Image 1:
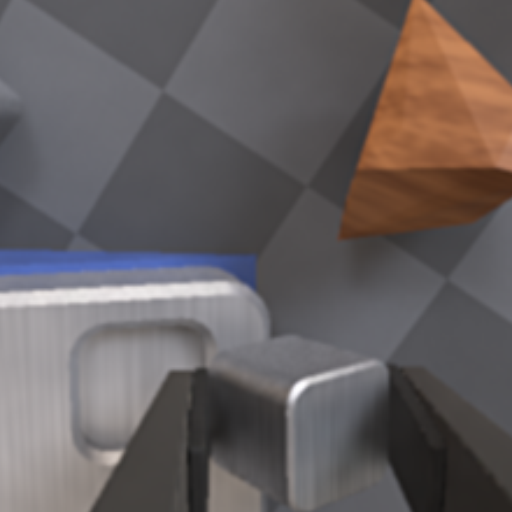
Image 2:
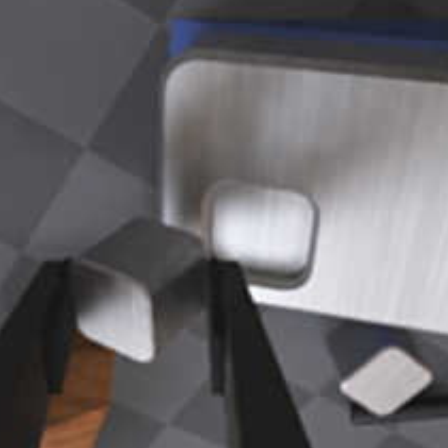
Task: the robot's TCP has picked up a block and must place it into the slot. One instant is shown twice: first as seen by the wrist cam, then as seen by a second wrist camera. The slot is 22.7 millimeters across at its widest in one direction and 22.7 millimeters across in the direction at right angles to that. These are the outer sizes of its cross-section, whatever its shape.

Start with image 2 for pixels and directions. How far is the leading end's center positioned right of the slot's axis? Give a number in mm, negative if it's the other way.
-14.8
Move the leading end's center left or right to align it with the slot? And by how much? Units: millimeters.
right, 14.8 mm
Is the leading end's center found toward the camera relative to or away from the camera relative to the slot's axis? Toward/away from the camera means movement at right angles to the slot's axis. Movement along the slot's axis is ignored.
away
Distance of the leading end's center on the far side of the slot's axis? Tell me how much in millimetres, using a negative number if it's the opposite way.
7.0
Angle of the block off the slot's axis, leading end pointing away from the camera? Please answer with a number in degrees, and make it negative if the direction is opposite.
-9.0
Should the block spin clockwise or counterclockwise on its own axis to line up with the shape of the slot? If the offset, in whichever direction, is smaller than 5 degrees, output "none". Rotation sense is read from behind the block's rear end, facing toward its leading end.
none
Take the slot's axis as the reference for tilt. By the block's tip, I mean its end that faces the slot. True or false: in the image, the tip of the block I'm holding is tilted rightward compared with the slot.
True
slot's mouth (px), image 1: (145, 392)
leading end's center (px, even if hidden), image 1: (256, 399)
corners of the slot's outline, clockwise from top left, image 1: (78, 334), (208, 325), (208, 445), (82, 459)
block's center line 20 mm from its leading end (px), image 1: (341, 435)
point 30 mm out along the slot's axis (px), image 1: (181, 466)
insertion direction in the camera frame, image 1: [-0.27, -0.21, 0.94]
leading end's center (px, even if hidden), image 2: (171, 264)
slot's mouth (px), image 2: (257, 237)
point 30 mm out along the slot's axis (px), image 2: (230, 313)
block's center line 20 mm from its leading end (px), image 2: (110, 311)
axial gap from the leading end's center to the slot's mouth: 13.2 mm
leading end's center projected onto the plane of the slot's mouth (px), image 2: (186, 235)
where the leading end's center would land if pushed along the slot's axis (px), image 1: (234, 373)
